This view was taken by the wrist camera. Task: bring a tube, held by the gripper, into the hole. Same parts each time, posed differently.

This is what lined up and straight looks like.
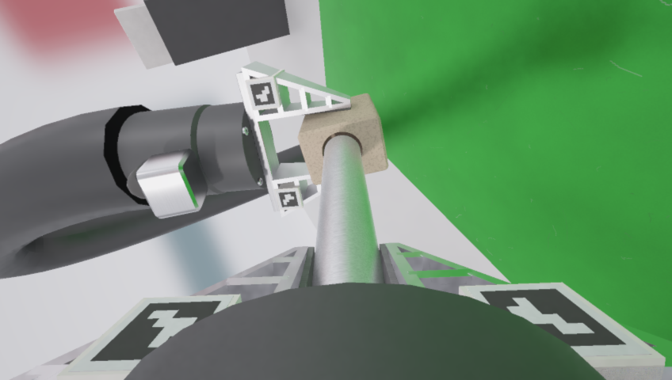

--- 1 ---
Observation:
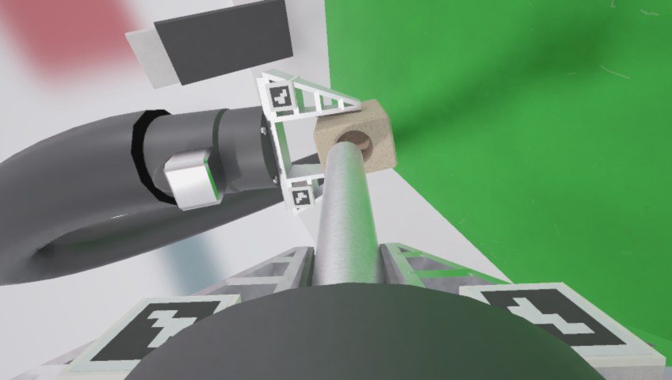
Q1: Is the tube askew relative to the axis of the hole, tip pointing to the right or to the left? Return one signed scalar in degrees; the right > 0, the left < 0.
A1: 1

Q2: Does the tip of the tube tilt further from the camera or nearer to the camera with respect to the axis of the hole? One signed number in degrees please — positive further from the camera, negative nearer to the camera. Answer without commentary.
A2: -1

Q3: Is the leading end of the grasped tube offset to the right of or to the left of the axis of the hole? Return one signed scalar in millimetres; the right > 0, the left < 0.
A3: -6.1

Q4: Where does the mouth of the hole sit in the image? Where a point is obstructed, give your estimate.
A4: (354,148)

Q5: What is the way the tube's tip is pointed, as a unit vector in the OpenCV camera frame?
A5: [0.02, -0.46, 0.89]

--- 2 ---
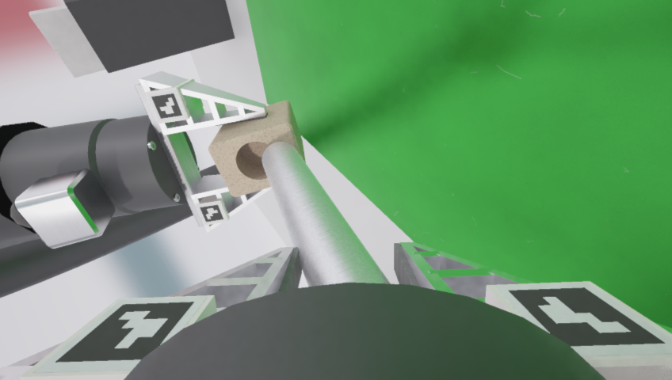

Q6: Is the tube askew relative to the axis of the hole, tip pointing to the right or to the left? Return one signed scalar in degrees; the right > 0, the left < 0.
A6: -11

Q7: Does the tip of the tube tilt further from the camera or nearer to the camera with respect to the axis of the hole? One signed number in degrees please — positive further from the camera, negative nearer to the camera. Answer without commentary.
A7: 3

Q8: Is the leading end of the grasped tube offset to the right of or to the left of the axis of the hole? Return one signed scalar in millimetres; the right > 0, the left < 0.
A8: 12.3

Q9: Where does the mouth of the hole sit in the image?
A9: (257,161)

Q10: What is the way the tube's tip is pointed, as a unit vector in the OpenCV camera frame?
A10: [-0.35, -0.45, 0.82]

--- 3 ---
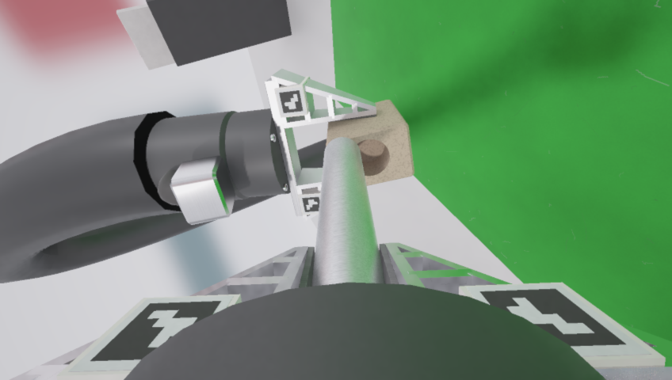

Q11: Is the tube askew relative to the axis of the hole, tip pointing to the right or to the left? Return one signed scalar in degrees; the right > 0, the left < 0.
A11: 0

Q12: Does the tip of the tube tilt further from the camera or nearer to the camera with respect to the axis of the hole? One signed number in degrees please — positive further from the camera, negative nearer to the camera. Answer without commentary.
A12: 1

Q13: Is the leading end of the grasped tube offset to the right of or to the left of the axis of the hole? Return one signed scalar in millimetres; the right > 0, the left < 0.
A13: -15.0

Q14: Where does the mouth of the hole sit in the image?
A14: (369,158)

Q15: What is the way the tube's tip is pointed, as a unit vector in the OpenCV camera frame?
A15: [0.00, -0.48, 0.87]

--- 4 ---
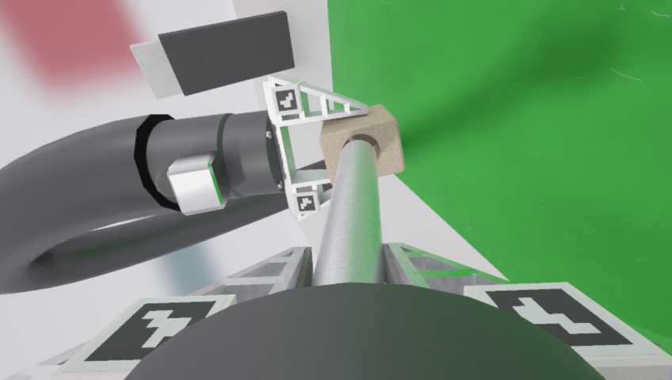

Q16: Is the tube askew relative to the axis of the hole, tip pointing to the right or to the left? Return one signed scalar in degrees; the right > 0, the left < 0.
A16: 6

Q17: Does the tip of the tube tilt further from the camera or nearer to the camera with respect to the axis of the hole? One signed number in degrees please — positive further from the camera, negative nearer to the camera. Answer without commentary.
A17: -2

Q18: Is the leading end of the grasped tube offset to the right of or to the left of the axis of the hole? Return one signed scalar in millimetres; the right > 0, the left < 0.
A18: -2.0

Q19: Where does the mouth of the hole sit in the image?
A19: (361,152)

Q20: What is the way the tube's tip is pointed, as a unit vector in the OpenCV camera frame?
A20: [0.10, -0.46, 0.88]

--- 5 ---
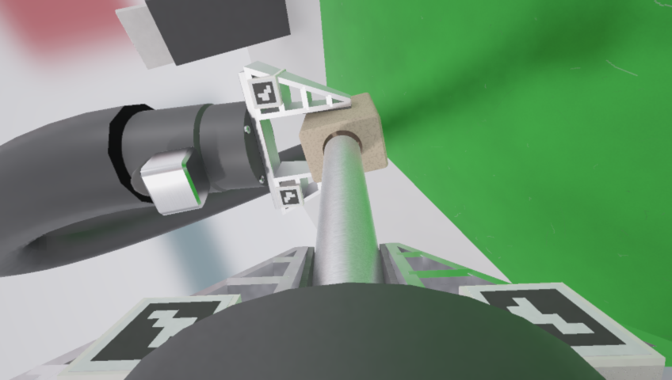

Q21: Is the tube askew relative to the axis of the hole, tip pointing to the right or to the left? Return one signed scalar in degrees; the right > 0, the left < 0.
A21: 0

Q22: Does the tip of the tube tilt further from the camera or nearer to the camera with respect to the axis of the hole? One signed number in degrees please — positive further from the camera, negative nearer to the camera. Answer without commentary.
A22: 0

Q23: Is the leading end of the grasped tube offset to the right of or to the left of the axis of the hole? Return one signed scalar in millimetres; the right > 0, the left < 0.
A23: -0.3

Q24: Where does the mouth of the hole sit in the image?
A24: (342,149)

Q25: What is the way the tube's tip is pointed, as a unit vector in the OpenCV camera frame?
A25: [0.00, -0.50, 0.87]

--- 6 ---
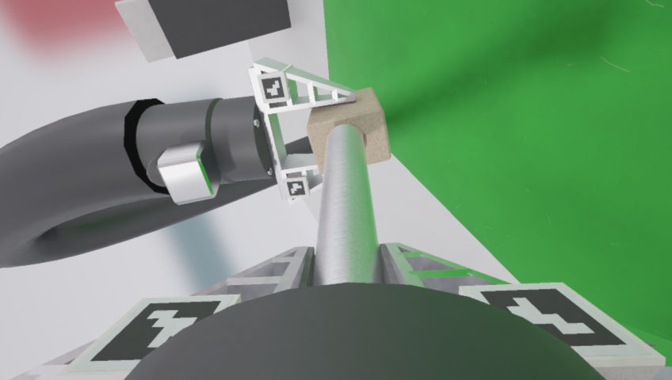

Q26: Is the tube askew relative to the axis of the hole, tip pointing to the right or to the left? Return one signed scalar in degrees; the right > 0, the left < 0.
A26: 1

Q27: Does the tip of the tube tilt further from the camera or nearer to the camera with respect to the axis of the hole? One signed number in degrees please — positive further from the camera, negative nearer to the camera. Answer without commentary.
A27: -3

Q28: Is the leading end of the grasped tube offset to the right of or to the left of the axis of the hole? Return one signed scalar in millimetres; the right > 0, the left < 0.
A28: -1.5

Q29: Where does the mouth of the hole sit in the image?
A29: (347,142)

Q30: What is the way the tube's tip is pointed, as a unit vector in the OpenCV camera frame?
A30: [0.02, -0.56, 0.83]

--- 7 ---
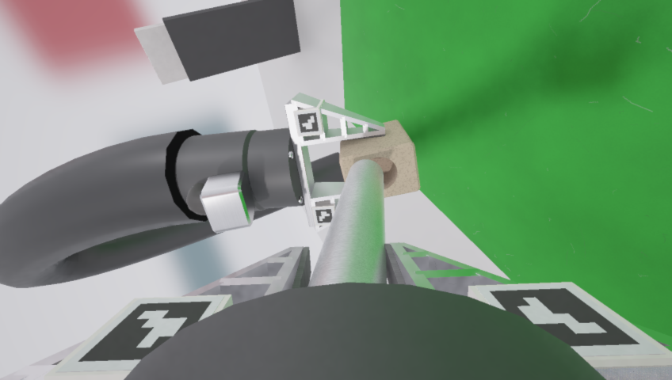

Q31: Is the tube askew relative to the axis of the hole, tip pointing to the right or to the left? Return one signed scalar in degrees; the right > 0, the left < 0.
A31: 5

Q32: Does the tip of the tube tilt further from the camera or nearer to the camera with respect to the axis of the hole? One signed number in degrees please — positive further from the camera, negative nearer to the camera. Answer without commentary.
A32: 9

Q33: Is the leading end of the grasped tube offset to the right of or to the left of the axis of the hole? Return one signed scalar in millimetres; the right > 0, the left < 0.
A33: -8.0

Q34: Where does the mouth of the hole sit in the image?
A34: (379,174)

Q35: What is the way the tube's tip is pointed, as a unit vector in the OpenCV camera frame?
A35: [0.14, -0.34, 0.93]
